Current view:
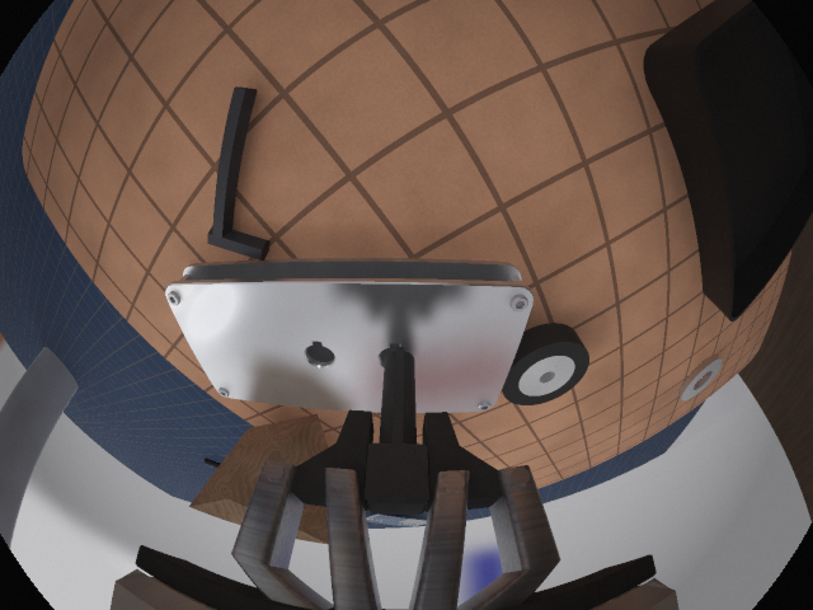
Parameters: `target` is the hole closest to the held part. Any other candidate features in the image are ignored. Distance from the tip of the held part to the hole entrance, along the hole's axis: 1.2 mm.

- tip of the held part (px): (399, 360)
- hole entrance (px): (394, 359)
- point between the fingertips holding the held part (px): (398, 422)
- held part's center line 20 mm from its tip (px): (398, 412)
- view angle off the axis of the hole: 47°
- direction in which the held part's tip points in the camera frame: [0.01, -0.59, 0.81]
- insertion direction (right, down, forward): [0.00, -0.58, 0.81]
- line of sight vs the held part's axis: 47°
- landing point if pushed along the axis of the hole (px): (399, 358)
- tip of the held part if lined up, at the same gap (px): (394, 362)
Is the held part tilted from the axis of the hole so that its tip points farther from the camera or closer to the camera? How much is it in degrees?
0°
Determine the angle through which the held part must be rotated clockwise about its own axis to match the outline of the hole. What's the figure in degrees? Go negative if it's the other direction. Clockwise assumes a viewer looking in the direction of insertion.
0
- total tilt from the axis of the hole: 0°
